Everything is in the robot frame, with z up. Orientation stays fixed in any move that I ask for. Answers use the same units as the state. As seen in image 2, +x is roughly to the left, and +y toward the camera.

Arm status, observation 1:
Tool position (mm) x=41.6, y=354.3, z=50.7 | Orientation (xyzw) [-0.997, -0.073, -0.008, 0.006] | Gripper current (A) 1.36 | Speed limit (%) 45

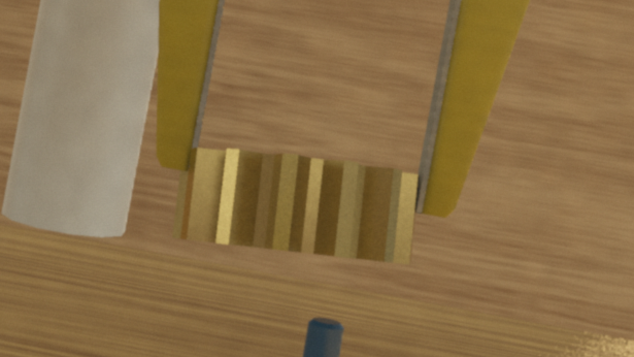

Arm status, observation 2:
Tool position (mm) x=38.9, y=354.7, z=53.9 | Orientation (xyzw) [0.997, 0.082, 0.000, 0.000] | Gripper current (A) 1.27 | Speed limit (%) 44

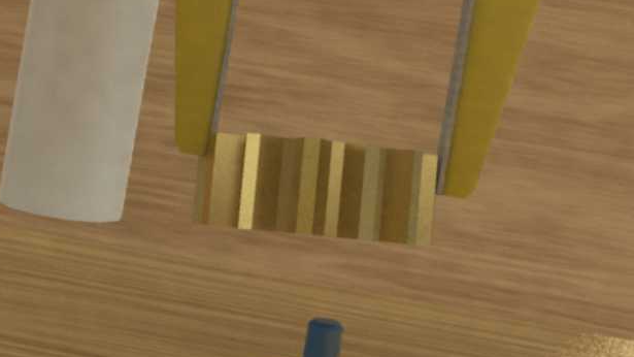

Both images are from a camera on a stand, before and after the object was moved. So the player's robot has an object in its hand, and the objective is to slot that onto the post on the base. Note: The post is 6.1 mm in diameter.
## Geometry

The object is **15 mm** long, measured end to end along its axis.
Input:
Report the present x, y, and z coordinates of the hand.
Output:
x=38.9, y=354.7, z=53.9

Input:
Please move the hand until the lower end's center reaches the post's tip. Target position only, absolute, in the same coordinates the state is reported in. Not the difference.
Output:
x=34.1, y=353.1, z=40.1

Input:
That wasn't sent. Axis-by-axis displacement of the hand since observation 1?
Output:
x=-2.7, y=0.4, z=3.2
